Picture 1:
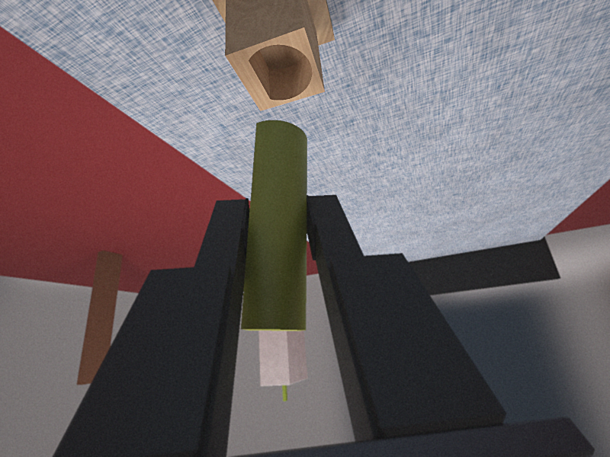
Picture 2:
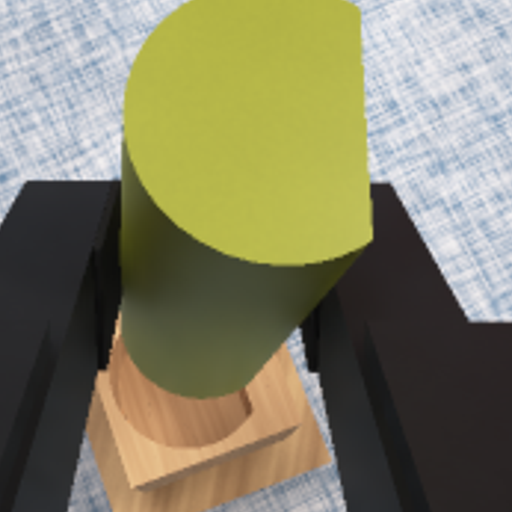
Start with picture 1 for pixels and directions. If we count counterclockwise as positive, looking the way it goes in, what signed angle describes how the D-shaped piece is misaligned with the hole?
-20°
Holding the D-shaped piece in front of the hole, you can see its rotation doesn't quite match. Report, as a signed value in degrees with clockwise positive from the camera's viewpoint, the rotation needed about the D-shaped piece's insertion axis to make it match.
-20 degrees
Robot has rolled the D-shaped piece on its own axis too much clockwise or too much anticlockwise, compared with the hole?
clockwise
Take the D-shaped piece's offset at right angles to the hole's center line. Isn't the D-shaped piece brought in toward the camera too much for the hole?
No
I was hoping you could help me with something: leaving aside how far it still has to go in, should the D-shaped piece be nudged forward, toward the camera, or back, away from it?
forward
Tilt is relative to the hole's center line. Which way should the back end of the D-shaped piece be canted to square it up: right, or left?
It should be canted right.
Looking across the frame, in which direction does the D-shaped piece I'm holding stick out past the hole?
To the left.
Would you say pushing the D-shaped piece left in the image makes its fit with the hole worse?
Yes
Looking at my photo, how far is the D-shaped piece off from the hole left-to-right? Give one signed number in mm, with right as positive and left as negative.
-3.7 mm
